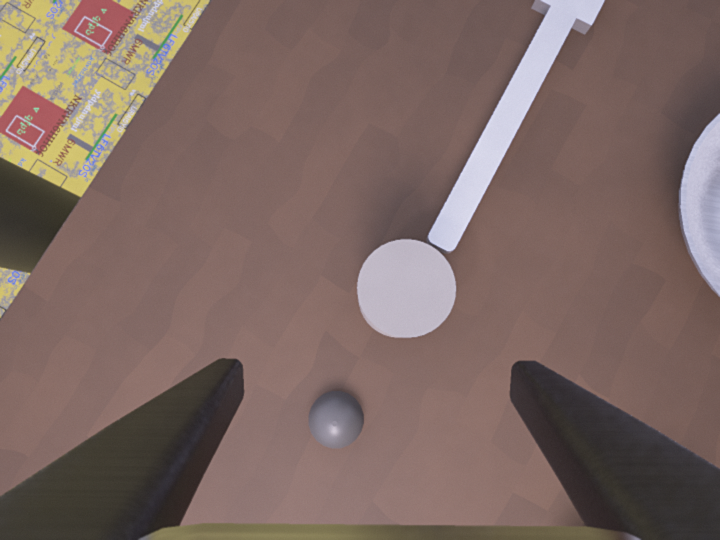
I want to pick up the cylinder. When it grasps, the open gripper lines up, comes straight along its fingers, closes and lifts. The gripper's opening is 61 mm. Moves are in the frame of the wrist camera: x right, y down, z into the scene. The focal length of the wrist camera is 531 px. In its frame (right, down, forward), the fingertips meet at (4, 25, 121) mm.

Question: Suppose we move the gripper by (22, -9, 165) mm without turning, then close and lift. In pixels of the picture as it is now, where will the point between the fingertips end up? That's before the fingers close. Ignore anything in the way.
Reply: (408, 299)

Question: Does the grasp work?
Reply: Yes.
